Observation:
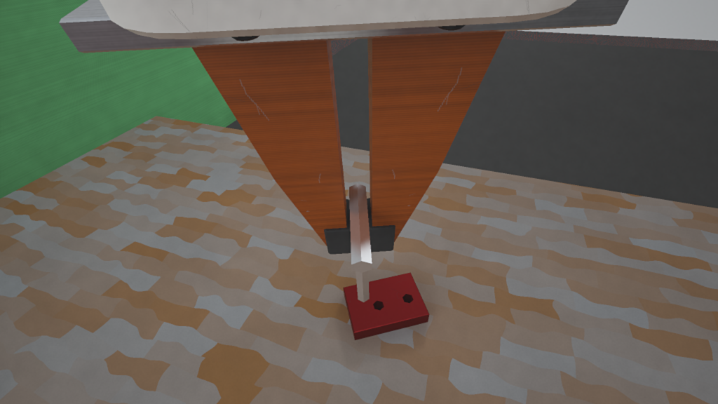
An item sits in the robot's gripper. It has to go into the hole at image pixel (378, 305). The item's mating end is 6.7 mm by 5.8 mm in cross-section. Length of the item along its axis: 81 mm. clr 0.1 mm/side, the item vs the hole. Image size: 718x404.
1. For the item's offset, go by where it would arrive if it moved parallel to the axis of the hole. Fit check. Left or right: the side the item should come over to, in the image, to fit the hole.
Right
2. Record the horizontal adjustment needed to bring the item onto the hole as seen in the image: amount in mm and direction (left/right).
8.4 mm right
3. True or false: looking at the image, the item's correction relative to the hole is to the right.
True
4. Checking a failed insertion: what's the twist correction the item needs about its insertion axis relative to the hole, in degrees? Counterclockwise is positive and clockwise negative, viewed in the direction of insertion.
11°
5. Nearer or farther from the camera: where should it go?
farther
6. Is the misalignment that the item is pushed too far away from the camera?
No
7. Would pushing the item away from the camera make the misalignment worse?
No
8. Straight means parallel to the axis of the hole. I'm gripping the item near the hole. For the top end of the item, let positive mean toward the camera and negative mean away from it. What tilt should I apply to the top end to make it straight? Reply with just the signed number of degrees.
-9
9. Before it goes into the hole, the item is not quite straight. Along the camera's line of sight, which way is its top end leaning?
Toward the camera
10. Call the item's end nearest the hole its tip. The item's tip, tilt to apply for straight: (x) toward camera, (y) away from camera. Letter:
x
